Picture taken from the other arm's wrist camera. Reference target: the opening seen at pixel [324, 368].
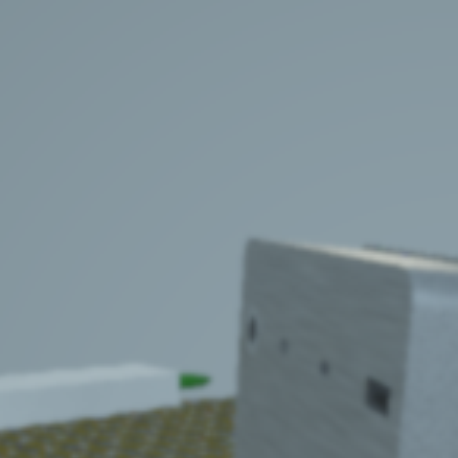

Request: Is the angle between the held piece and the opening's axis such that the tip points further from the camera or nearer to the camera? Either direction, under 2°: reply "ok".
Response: further
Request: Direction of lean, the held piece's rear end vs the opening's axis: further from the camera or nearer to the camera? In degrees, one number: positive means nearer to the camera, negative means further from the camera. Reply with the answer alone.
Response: 31
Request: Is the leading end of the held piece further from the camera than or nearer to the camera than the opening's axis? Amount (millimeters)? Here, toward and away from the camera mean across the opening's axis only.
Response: Can't tell exactly from this view: somewhere between 13 mm further and 23 mm further. I'd look again from closer, or from another side.
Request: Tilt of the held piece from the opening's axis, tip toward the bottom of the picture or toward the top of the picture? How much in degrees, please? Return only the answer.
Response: up, 7°
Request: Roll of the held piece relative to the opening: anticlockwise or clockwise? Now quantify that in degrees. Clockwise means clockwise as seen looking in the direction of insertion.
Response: Unclear from this view: somewhere between 27° clockwise and 25° anticlockwise. I'd look again from closer, or from another side.
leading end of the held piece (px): (206, 378)
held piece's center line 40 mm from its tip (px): (29, 398)
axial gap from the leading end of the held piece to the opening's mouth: 20 mm
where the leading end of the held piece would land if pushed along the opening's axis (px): (303, 384)
